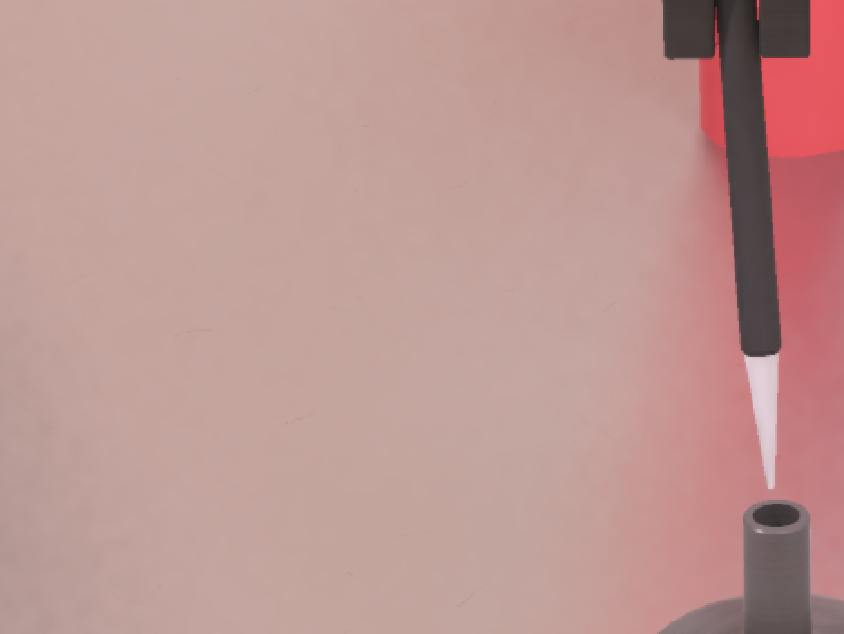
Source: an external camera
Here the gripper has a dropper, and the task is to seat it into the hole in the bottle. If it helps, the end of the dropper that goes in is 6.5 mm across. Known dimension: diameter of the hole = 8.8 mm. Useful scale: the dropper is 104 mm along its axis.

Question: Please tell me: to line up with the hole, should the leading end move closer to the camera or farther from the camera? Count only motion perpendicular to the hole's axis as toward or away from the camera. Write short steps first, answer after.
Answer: Leading end at (771, 488), hole at (776, 515)
Gap along the axis ≈ 0.3 mm
Pushed straight in, it lands at (771, 489)
Its miss has a component of 25.6 px farther from the camera
Scale that way ≈ 2.62 px/mm
Offset = 25.6 / 2.62 = 9.8 mm
=> Closer

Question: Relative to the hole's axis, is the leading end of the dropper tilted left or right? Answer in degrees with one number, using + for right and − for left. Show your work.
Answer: Leading end at (771, 488)
50 mm back along its center line: (752, 227)
If it were straight, that would be at (767, 246)
The difference has a component of 14.9 px left
At about 5.36 px/mm, that's 14.9 / 5.36 = 2.8 mm
Its upper end leans asin(2.8 / 50) = 3° that way, so its leading end points right
=> +3

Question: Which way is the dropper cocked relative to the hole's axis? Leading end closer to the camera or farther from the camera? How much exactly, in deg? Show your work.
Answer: If it were straight, the dropper would be seen about 61° from end-on
It's seen about 77° from end-on
Its upper end leans 77 - 61 = 16° farther from the camera, so its leading end points closer to the camera
=> 16 deg closer
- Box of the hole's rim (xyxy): [752, 503, 799, 527]
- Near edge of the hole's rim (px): (776, 527)
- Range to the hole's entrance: 51.9 cm
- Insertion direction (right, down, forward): [0.01, 0.95, 0.32]
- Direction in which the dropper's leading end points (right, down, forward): [0.07, 1.00, 0.05]
